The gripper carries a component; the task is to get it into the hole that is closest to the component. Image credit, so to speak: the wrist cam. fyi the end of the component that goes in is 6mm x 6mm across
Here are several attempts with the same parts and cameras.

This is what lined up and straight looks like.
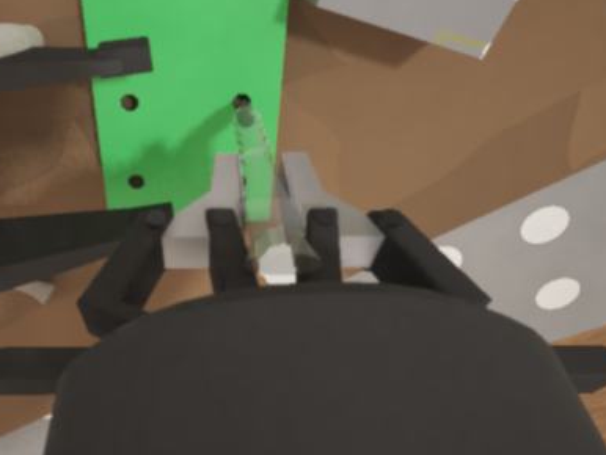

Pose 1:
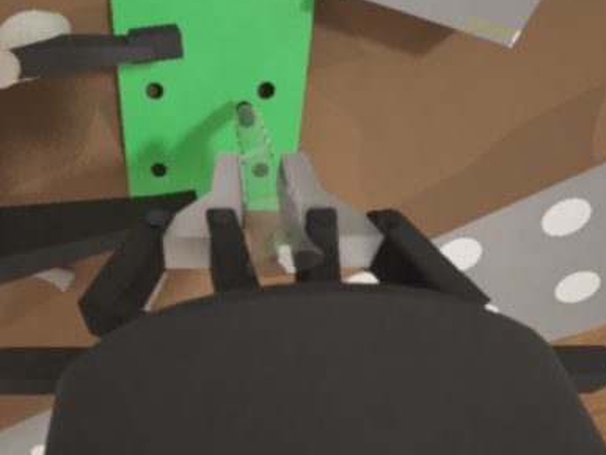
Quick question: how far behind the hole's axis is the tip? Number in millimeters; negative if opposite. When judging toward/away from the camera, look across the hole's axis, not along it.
0
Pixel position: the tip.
(244, 107)

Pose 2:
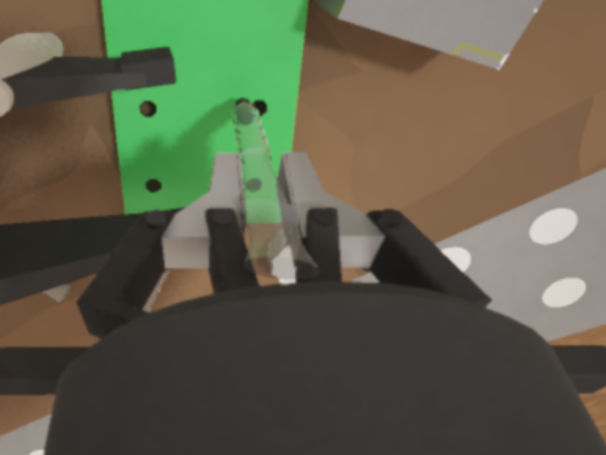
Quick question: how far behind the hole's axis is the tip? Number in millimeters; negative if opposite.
-6
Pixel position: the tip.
(242, 104)
